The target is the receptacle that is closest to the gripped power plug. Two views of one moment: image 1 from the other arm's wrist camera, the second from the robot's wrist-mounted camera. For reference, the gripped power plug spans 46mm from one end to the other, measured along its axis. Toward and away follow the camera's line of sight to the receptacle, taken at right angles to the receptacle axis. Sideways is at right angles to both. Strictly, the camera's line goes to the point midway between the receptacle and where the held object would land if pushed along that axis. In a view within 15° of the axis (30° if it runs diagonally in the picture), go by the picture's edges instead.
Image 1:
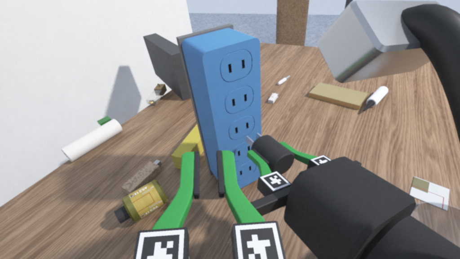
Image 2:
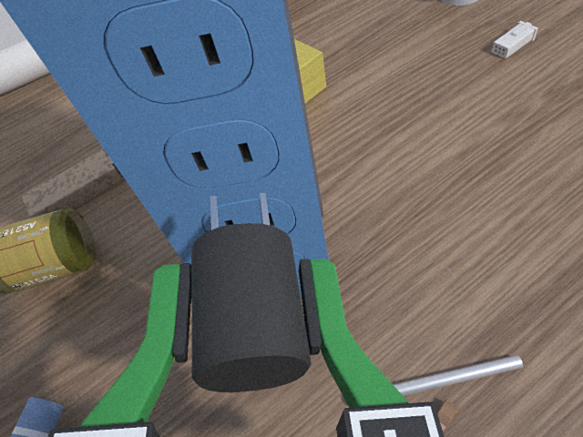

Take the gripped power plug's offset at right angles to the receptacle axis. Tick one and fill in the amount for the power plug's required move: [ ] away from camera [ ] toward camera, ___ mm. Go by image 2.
Toward camera, 3.8 mm

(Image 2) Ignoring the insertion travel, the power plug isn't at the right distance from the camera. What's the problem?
It's too far from the camera.

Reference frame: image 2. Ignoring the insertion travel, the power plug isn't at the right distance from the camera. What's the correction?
Bring it closer to the camera.

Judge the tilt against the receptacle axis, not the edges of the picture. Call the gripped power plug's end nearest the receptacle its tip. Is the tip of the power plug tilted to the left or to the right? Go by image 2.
The tip is tilted to the left.

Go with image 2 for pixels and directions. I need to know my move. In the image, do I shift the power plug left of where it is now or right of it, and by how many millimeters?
Left of it, 3.8 mm

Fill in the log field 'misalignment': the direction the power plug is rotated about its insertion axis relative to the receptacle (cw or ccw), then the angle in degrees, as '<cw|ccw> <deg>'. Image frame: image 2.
cw 13

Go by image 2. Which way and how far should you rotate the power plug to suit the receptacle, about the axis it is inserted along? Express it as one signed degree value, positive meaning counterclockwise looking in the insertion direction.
+13°

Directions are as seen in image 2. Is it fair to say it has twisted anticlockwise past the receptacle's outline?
No
